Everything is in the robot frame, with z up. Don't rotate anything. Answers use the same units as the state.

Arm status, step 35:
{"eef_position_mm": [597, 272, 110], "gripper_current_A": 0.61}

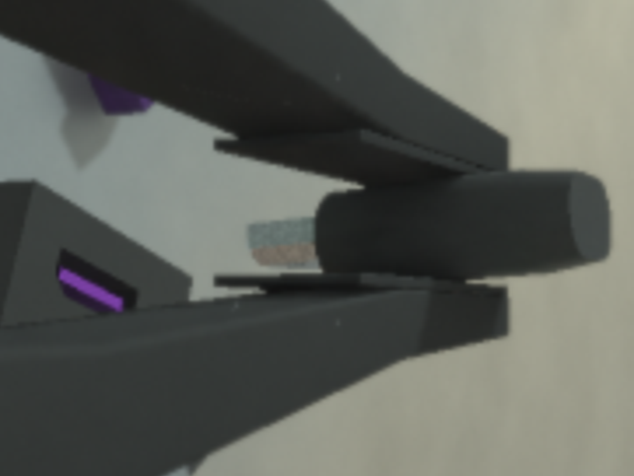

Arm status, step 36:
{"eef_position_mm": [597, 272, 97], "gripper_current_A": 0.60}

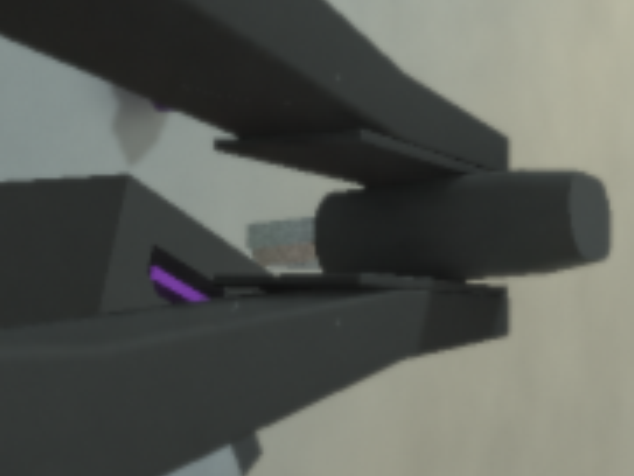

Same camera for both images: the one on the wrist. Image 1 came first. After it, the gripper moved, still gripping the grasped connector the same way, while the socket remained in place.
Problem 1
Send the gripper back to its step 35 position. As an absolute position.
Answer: [597, 272, 110]
